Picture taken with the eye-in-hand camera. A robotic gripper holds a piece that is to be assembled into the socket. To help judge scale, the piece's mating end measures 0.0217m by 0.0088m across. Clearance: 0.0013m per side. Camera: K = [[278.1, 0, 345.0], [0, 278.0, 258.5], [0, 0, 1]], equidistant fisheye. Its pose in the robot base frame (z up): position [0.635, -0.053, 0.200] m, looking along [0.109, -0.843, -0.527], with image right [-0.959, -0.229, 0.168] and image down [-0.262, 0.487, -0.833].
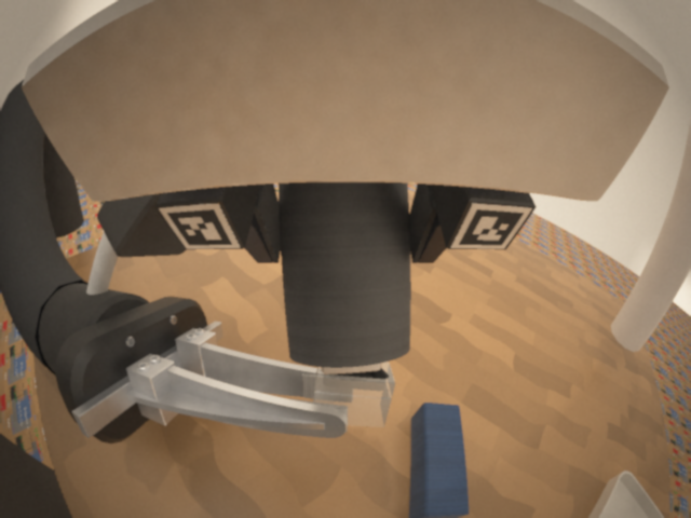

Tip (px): (350, 367)
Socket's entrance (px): (355, 368)
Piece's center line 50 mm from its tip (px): (345, 230)
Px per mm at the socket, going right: 2.5
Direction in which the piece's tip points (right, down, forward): [0.04, 1.00, 0.09]
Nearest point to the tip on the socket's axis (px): (356, 361)
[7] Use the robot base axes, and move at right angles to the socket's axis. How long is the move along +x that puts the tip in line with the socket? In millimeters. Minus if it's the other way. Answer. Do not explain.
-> -1.6
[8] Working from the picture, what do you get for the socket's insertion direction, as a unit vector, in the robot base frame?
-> [-0.12, 0.39, -0.91]
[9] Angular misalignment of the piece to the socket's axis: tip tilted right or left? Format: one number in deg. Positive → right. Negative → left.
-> 9.8
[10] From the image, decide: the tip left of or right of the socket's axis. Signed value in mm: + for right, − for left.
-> -1.8
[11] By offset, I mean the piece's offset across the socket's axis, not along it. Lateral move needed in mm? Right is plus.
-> 1.8 mm
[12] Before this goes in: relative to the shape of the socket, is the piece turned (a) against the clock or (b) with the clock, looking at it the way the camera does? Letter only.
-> a
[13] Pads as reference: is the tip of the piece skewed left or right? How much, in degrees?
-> Right, 2.3°
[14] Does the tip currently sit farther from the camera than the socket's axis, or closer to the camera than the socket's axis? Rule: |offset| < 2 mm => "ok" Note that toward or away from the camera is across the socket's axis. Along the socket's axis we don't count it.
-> Closer
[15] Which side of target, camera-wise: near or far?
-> Near.
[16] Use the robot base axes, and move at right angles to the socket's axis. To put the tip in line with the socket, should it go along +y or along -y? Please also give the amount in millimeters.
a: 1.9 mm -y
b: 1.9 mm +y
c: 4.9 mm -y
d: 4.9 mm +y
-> c
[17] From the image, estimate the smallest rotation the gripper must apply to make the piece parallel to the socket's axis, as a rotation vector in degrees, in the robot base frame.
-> [-1, -9, -4]
